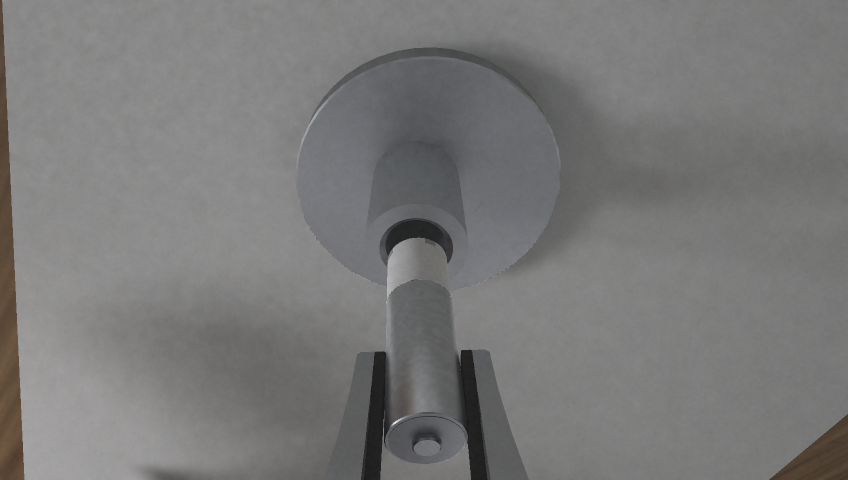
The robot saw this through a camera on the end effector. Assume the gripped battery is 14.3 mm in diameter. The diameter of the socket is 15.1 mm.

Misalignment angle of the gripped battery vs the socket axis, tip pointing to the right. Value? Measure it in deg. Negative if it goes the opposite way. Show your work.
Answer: Tip at (417, 261)
50 mm back along its center line: (426, 441)
If it were straight, that would be at (418, 437)
The difference has a component of 8.3 px to the right
At about 6.0 px/mm, that's 8.3 / 6.0 = 1.4 mm
Its rear end leans asin(1.4 / 50) = 2° that way, so its tip points to the left
=> -2
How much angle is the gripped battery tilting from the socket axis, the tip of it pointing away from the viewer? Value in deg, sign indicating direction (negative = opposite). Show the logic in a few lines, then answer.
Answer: If it were straight, the gripped battery would be seen about 36° from end-on
It's seen about 37° from end-on
Its rear end leans 37 - 36 = 1° away from the viewer, so its tip points toward the viewer
=> -1
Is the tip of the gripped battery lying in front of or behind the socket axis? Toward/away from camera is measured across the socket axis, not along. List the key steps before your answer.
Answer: Tip at (417, 261), socket at (416, 249)
Gap along the axis ≈ 2.3 mm
Pushed straight in, it lands at (417, 255)
Its miss has a component of 6.0 px away from the viewer
Scale that way ≈ 3.36 px/mm
Offset = 6.0 / 3.36 = 1.8 mm
=> behind
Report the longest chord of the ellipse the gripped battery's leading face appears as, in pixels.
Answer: 59 px
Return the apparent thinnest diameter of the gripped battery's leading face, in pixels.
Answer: 47 px
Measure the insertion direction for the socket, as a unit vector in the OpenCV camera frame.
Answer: [-0.01, -0.55, 0.83]
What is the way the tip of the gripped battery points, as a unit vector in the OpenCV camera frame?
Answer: [-0.04, -0.57, 0.82]
